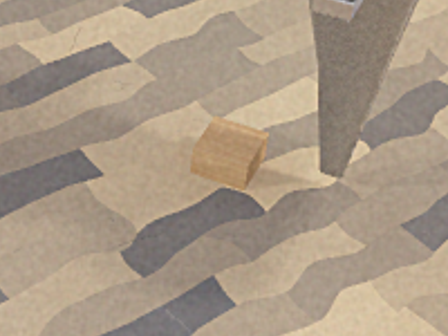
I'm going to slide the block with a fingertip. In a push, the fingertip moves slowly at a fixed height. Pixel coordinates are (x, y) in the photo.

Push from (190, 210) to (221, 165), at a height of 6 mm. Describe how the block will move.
It slides along with almost no turn.
